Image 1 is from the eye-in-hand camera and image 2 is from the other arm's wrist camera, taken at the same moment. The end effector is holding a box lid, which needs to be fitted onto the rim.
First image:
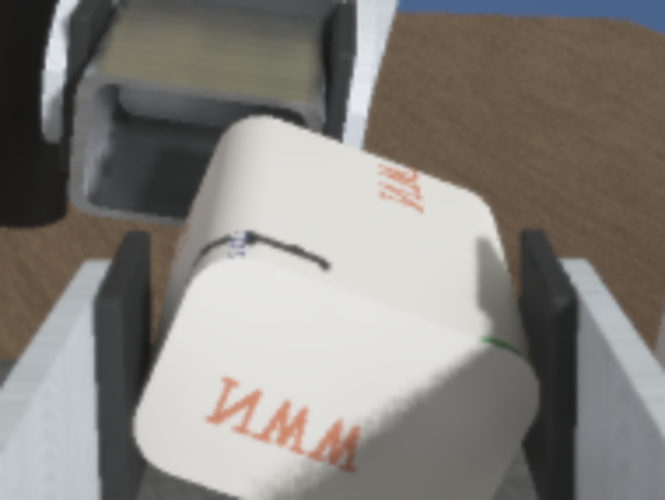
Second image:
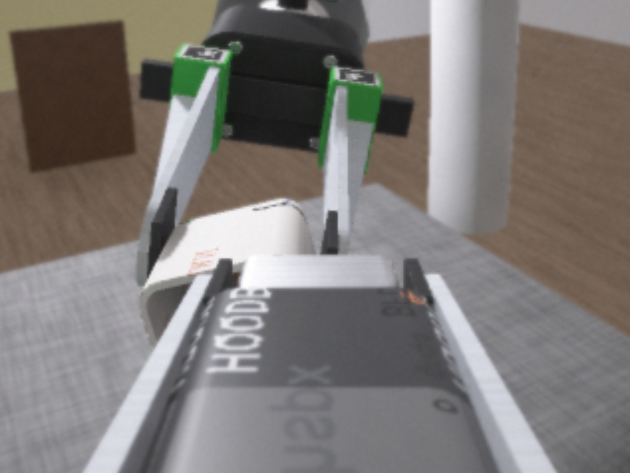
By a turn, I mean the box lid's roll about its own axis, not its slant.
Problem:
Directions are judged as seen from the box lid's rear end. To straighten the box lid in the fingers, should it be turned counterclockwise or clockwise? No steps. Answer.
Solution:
Counterclockwise
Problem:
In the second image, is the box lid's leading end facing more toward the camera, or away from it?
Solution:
Toward
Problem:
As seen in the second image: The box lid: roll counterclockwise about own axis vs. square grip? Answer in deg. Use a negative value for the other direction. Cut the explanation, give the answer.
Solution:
23
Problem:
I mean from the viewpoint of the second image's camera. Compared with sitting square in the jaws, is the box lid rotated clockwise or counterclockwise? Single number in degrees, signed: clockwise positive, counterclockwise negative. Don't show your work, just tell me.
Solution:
-23
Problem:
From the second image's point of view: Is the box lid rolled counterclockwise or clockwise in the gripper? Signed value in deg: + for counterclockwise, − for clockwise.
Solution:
23
